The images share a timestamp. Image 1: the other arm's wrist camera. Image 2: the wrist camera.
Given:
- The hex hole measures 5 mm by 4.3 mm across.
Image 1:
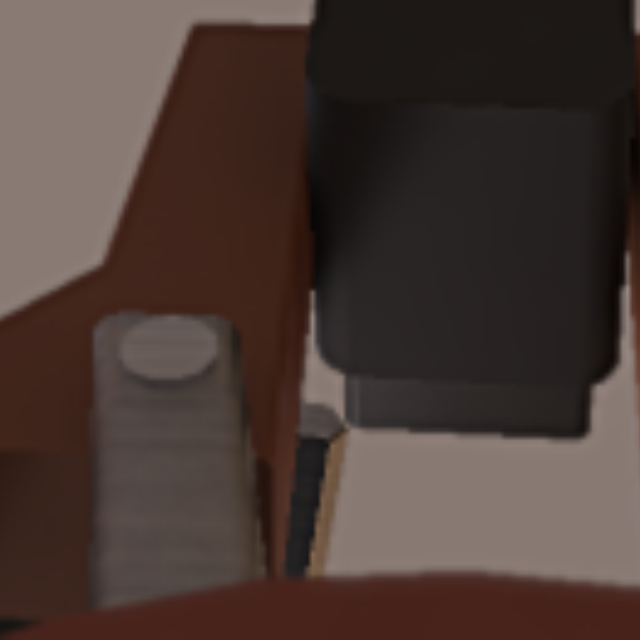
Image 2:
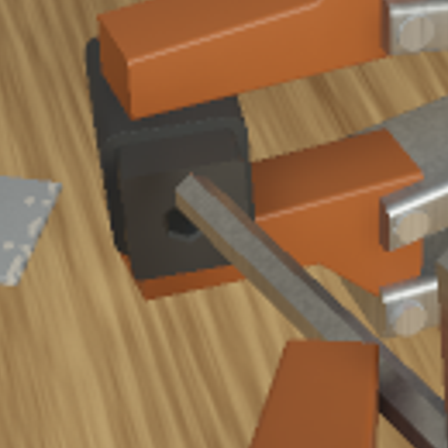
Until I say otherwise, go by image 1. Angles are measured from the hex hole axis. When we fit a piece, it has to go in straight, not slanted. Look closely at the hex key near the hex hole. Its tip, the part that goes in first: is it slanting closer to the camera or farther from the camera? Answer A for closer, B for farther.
B
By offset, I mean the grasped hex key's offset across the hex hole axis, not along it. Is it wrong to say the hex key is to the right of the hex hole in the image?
Yes
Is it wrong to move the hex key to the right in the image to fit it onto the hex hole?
No
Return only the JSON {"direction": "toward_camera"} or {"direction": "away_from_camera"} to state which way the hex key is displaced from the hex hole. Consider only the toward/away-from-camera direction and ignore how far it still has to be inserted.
{"direction": "away_from_camera"}
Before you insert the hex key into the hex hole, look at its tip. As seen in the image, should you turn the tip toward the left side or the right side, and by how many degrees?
The left side, 10 degrees
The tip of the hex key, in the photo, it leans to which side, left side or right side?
right
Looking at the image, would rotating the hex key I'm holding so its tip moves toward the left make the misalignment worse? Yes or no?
No
